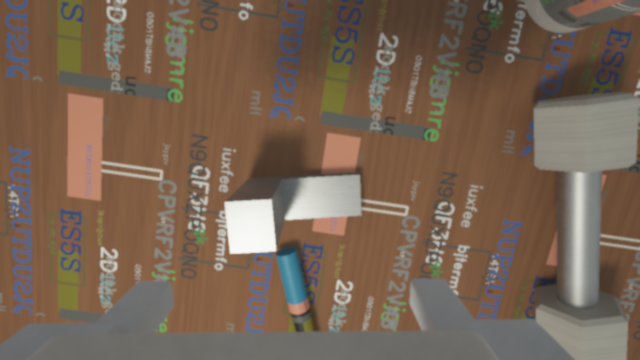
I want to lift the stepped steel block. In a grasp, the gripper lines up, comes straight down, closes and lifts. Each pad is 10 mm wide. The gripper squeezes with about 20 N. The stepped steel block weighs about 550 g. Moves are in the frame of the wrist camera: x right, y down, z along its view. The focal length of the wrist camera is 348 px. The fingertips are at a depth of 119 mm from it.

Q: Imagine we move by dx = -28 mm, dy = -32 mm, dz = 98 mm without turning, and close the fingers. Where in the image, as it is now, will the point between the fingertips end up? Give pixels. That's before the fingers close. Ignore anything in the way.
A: [259, 189]

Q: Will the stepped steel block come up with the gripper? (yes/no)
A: yes

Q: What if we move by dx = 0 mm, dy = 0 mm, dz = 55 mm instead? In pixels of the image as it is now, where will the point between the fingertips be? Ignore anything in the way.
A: [300, 256]

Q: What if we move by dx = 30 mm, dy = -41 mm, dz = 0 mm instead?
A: [380, 170]

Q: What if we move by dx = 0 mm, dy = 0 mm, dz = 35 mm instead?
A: [298, 266]
